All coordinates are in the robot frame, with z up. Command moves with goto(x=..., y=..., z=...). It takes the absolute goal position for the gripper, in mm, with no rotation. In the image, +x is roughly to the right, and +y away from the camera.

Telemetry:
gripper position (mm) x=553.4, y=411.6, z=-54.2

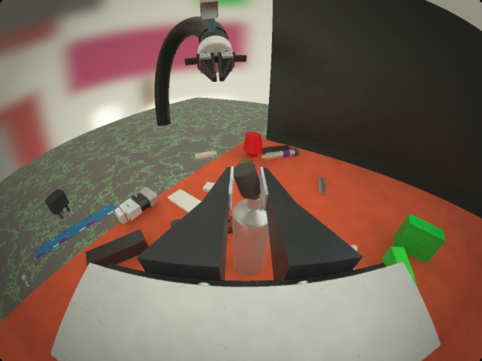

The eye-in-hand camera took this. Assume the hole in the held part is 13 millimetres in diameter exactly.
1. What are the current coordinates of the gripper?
x=553.4, y=411.6, z=-54.2

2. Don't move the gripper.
goto(x=553.4, y=411.6, z=-54.2)
